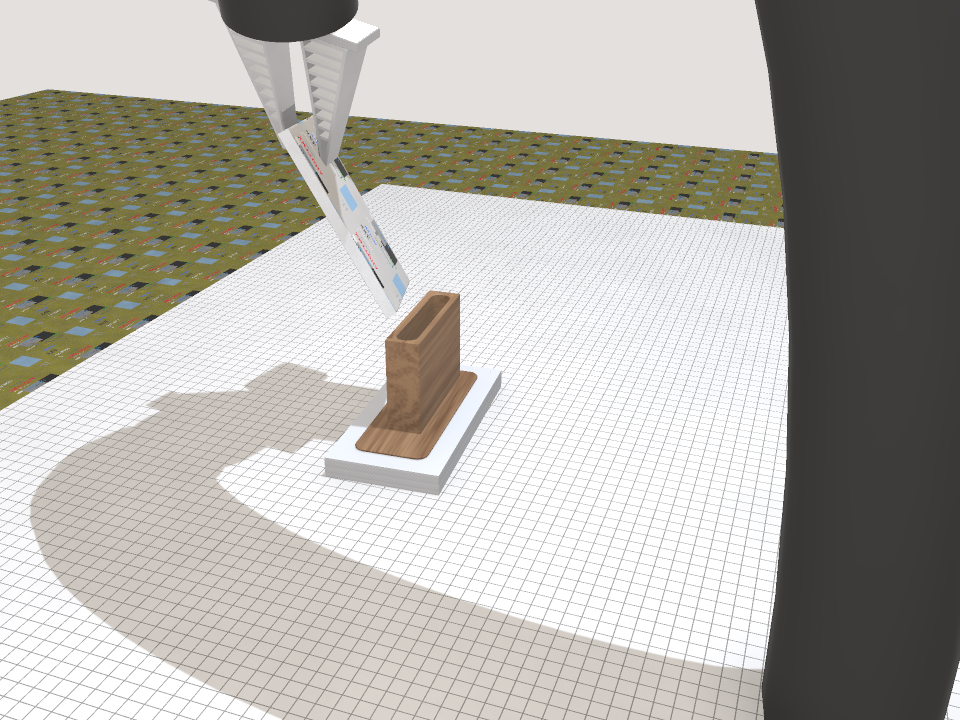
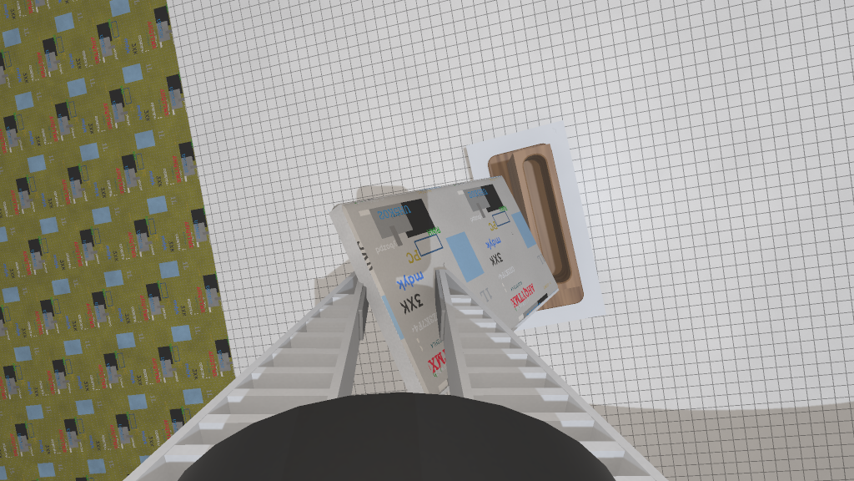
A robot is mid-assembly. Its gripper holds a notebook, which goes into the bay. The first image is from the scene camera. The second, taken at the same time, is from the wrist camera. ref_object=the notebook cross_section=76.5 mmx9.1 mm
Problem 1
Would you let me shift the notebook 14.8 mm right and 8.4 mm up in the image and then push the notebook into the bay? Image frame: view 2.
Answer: Not yet. Swing the notebook's rear end 28° right and 8° up in the image, pivoting on its tip. Turn it 15° clockwise, as seen from its rear end. Then make that move, and slide it straight in.

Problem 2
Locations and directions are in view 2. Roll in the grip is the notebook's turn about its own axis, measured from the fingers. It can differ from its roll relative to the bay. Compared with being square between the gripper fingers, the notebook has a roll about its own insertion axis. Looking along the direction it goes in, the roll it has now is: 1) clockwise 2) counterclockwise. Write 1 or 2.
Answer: 2

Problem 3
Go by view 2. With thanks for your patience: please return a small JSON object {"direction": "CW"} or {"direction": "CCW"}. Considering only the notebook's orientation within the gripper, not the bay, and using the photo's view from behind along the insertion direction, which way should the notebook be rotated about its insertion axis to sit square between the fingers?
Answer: {"direction": "CW"}
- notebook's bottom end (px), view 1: (398, 298)
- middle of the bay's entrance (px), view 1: (424, 315)
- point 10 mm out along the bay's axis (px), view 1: (424, 302)
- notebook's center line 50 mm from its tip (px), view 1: (360, 233)
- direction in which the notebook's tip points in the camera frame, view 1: [0.47, 0.83, 0.28]
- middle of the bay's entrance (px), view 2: (547, 219)
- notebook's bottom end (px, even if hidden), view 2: (524, 233)
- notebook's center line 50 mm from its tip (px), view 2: (485, 252)
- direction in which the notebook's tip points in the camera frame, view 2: [0.60, -0.19, 0.78]
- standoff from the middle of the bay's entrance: 12.2 mm
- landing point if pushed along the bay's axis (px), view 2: (522, 232)
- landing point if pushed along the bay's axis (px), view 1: (399, 315)
